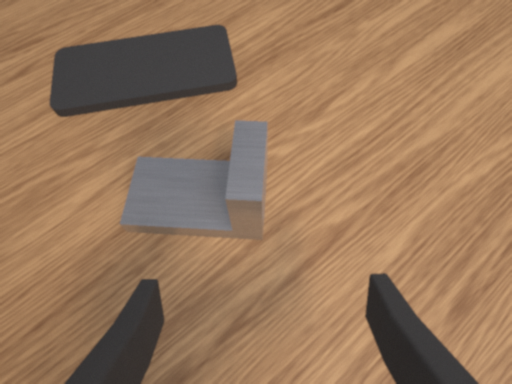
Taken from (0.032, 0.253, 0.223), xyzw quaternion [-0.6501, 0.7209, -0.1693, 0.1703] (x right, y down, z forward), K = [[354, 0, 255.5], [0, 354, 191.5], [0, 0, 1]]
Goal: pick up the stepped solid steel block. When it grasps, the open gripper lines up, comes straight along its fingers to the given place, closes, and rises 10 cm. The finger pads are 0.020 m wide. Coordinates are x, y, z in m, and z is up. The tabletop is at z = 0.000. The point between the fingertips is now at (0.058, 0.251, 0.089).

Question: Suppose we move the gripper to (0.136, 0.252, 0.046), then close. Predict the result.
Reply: It's held firmly, and lifts cleanly.

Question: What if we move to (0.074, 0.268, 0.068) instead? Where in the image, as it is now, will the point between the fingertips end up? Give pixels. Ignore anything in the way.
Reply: (220, 276)

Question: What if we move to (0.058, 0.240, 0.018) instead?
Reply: (284, 322)

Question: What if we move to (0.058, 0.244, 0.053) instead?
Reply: (278, 313)
